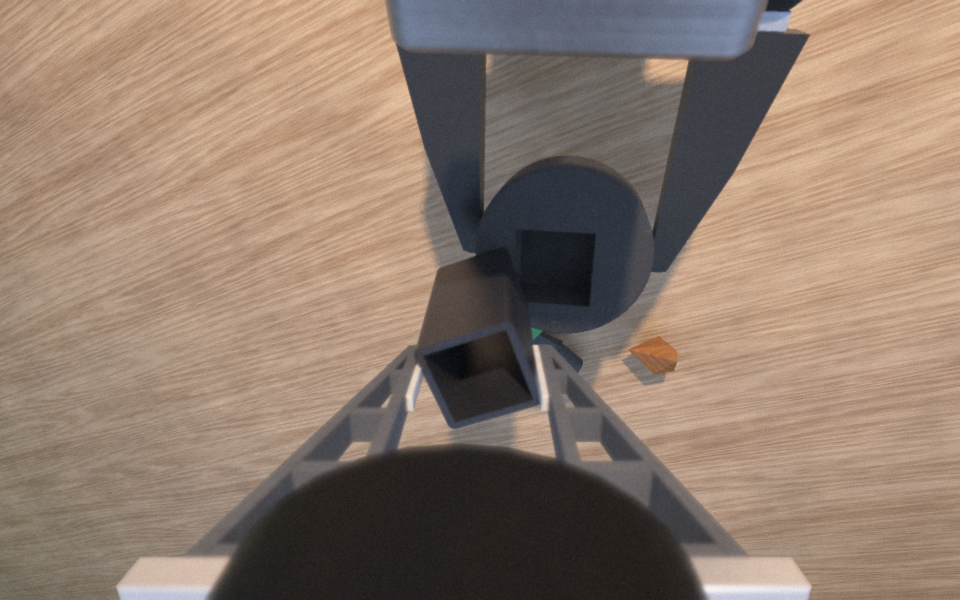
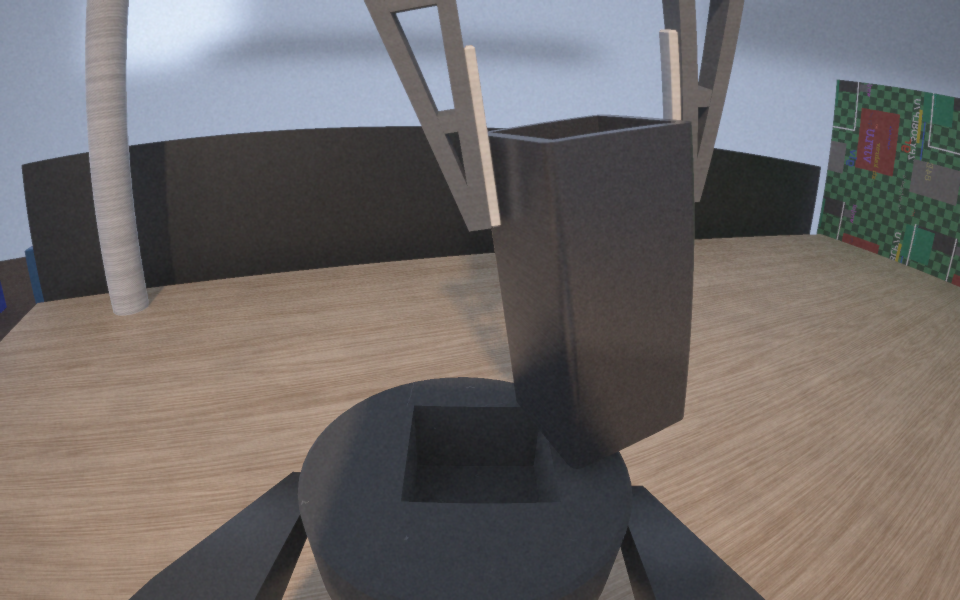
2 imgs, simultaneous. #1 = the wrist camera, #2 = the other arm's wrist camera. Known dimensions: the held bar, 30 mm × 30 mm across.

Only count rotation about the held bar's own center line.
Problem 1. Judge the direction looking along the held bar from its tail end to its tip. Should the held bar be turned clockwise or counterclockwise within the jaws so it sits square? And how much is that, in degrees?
clockwise, 20°
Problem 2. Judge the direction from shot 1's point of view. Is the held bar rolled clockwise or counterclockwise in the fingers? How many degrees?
counterclockwise, 20°
